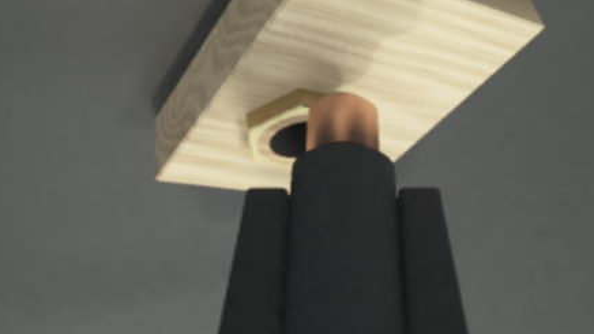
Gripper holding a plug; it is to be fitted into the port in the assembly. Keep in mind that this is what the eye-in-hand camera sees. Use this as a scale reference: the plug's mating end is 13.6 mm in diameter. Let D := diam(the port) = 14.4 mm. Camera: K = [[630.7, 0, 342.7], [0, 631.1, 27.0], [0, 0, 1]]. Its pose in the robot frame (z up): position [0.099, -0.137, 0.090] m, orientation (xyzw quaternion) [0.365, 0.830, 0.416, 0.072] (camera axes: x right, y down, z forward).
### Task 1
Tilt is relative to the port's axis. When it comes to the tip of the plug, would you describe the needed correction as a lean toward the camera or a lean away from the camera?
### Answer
Toward

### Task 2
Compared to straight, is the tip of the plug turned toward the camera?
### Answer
No

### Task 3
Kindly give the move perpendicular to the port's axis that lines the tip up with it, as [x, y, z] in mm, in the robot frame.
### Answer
[15.0, 4.2, 0.0]

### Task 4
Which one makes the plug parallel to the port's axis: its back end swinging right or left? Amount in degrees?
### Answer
11° right

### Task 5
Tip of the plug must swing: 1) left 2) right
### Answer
1

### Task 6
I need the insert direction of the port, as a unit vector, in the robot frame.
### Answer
[0.00, 0.00, -1.00]

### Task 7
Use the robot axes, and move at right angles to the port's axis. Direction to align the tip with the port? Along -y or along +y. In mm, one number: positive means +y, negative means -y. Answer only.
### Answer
+4.2

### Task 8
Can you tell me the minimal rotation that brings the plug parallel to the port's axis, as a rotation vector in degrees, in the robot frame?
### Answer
[-8, -7, 0]

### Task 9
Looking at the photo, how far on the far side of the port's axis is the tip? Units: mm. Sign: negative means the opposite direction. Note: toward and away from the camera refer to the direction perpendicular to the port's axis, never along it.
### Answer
-12.5

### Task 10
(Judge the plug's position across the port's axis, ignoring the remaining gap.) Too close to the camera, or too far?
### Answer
Too close.
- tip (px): (343, 106)
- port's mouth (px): (303, 140)
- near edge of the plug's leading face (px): (341, 92)
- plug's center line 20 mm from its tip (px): (343, 202)
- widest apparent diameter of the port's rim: 69 px
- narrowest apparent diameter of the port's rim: 35 px
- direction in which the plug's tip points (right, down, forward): [0.00, -0.74, 0.67]
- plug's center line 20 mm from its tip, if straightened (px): (364, 201)
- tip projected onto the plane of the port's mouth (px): (341, 98)
